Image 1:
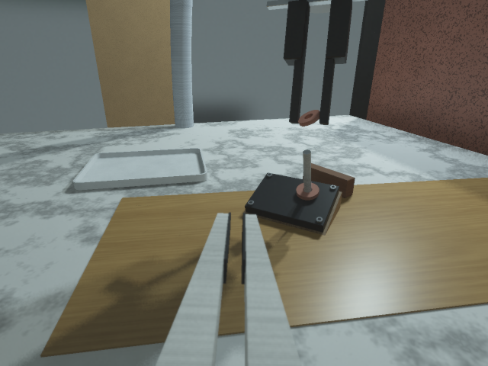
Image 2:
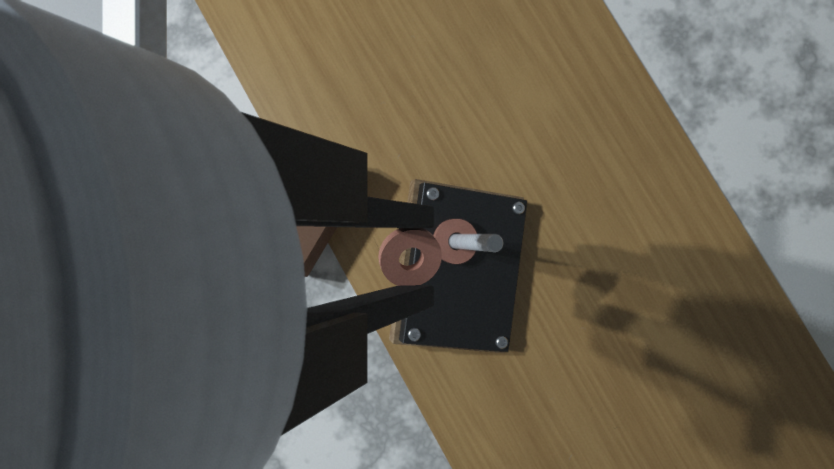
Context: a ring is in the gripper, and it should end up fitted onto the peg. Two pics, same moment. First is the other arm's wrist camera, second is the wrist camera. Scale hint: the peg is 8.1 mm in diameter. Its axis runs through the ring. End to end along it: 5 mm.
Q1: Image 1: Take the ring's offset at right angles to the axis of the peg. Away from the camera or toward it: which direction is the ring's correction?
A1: Toward the camera.
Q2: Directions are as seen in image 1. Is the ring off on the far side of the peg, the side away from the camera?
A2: Yes
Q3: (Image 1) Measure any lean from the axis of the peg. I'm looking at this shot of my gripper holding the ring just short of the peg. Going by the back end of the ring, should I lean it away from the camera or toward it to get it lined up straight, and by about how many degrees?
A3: Toward the camera, 4.0°
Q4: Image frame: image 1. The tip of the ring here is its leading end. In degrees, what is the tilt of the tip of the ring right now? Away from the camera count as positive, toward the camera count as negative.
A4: -4.0°
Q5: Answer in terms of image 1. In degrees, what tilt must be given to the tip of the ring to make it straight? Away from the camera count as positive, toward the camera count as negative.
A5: +4.0°
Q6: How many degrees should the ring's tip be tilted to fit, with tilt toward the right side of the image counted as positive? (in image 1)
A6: -21.5°
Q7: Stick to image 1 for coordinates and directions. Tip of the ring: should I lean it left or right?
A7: Left.
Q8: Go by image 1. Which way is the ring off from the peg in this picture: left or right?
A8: right
